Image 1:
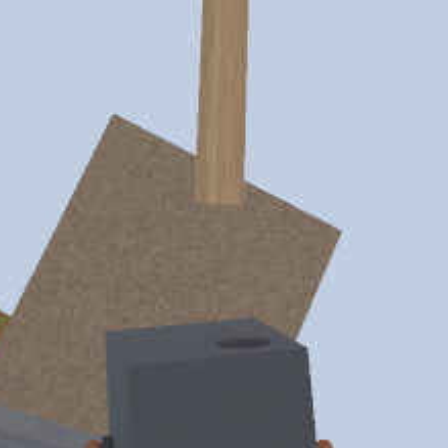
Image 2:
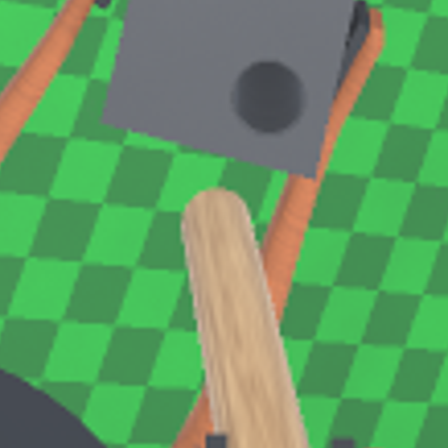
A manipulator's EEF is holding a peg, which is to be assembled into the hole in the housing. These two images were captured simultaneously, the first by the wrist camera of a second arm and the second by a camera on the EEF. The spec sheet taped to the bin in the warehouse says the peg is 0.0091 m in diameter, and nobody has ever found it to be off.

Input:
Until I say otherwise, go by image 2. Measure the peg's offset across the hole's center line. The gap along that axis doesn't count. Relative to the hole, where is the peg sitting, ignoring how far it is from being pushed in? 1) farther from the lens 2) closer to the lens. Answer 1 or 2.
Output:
1
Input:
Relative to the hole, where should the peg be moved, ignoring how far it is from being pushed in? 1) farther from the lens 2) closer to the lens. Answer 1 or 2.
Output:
2
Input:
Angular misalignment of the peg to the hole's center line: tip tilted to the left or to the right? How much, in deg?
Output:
Left, 6.5°
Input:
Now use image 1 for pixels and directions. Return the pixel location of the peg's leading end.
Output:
[218, 203]
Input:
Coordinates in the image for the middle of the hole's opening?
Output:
[243, 342]
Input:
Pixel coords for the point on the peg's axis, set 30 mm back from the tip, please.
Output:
[224, 41]
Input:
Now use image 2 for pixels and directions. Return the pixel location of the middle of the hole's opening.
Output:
[268, 98]
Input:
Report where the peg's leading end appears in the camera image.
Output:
[215, 223]
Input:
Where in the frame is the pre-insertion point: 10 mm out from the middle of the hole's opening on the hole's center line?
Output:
[268, 122]
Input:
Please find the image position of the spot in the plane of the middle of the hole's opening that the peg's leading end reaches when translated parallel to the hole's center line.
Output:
[220, 153]
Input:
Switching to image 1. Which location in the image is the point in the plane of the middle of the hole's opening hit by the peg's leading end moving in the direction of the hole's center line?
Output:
[229, 355]
